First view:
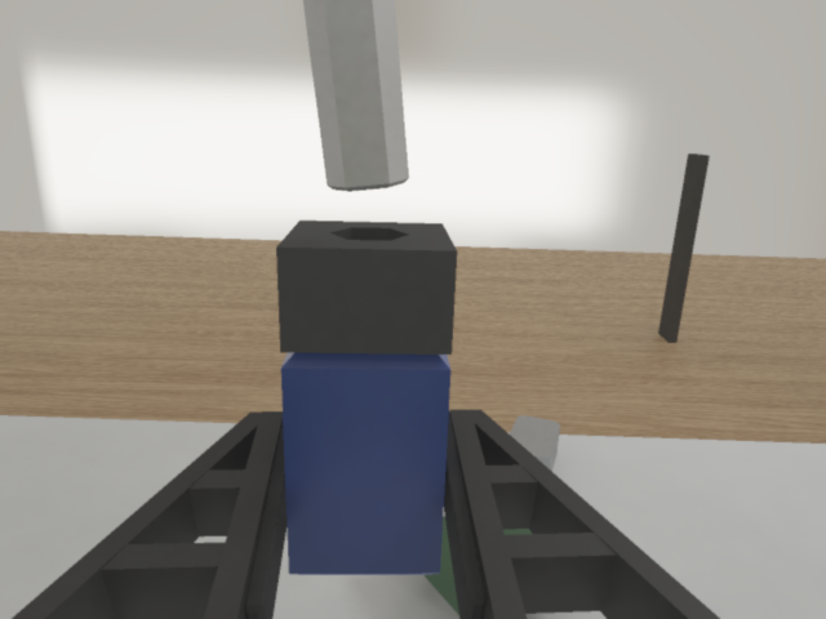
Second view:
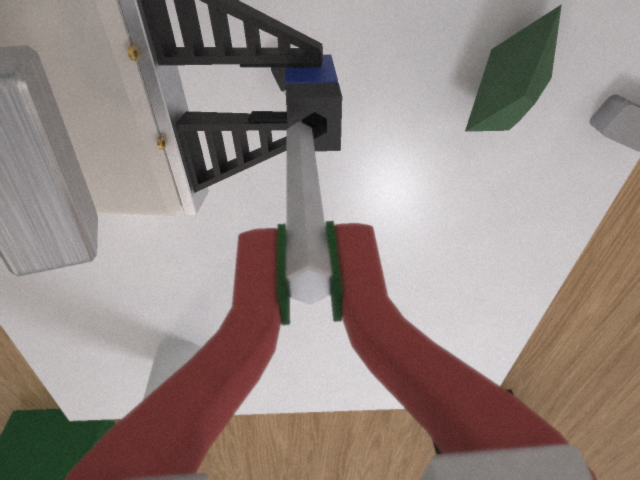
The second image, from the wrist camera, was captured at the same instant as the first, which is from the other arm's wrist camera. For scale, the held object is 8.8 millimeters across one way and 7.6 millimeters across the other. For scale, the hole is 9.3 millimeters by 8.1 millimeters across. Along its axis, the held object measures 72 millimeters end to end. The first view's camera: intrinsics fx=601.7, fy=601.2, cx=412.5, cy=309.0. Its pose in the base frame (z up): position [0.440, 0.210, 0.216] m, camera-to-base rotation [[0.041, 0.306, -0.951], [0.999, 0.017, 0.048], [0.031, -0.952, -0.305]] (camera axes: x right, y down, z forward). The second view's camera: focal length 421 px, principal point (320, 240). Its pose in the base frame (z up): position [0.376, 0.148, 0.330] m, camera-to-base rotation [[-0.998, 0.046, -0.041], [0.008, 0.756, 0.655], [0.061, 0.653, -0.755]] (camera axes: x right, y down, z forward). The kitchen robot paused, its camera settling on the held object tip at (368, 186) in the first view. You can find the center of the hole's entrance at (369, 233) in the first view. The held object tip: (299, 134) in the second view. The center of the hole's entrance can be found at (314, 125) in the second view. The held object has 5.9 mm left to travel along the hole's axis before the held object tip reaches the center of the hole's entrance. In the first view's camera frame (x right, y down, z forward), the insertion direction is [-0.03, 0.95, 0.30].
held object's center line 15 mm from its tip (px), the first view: (352, 32)
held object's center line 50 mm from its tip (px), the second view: (305, 218)
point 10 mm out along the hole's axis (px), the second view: (316, 140)
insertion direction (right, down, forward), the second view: [-0.06, -0.65, 0.75]
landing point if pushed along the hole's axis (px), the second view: (299, 126)
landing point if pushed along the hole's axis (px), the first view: (368, 242)
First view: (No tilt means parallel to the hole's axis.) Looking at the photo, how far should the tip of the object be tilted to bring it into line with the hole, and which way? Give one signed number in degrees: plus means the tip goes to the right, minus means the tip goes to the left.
-7°
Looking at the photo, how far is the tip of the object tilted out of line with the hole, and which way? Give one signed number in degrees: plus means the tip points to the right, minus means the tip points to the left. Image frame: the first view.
7°
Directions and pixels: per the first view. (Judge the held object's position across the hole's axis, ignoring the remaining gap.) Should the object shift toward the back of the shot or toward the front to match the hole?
Toward the back
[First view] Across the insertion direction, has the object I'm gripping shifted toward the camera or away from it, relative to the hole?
It has shifted toward the camera.
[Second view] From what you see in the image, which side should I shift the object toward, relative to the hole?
The right
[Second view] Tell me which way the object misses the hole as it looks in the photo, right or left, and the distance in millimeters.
Left, 5.0 millimeters
